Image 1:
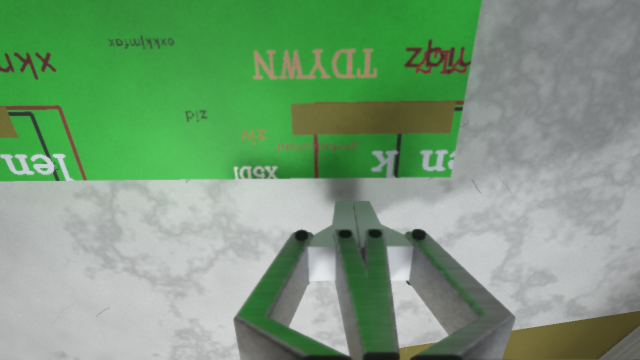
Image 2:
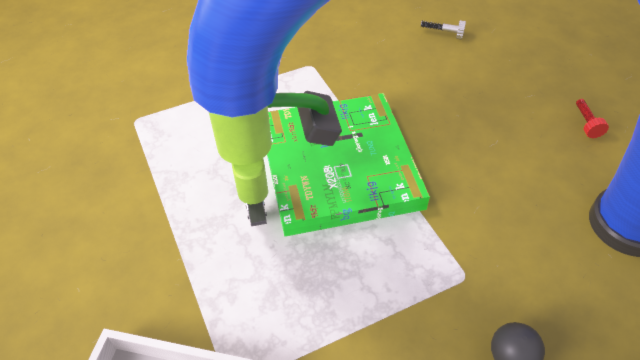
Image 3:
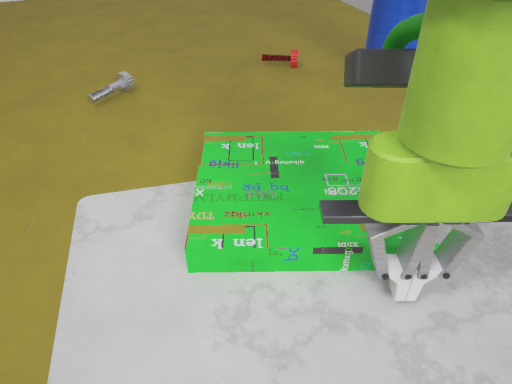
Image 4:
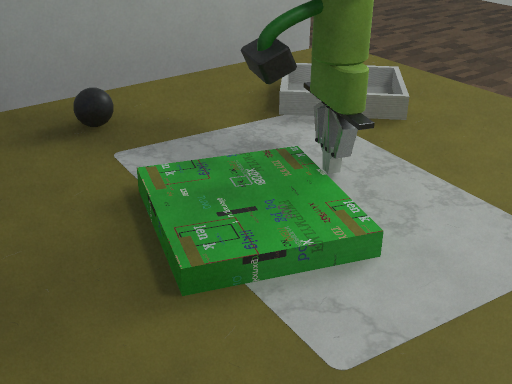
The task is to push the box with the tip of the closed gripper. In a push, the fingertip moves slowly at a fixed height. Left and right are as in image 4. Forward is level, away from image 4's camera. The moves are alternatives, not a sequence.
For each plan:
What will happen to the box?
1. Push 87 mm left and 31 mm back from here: It slides, and turns counterclockwise by about 20° (seen from above).
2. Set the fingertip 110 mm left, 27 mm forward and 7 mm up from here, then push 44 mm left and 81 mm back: It slides, and turns counterclockwise by about 20° (seen from above).
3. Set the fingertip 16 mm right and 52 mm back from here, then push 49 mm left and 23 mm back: It slides along with almost no turn.
